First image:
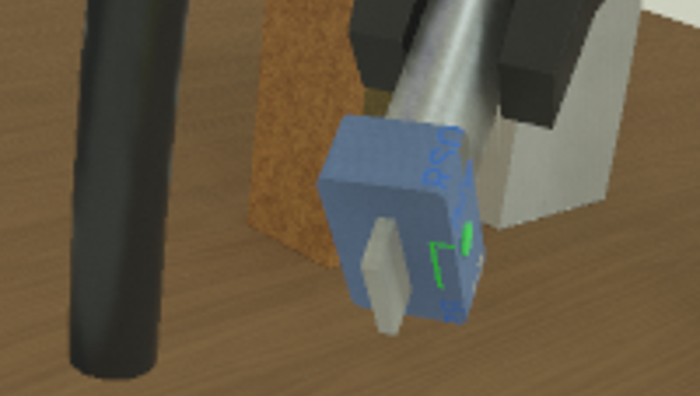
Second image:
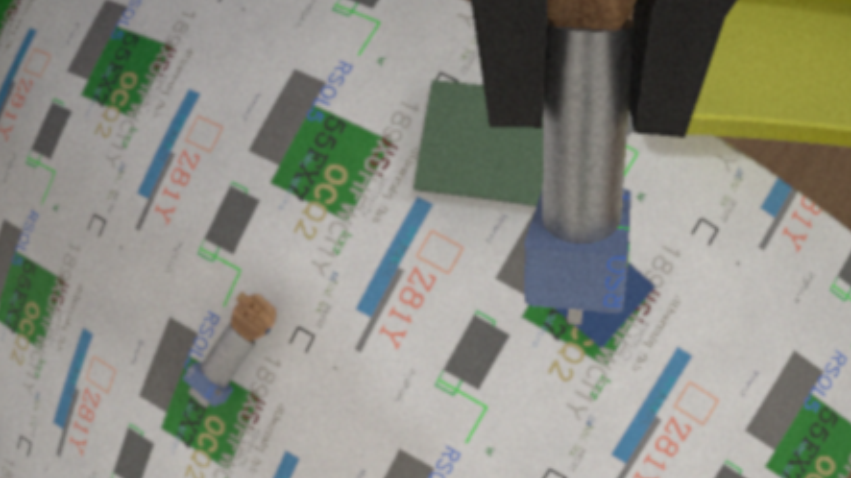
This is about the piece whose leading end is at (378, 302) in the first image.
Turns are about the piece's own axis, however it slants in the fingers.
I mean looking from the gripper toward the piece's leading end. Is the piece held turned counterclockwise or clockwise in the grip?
clockwise
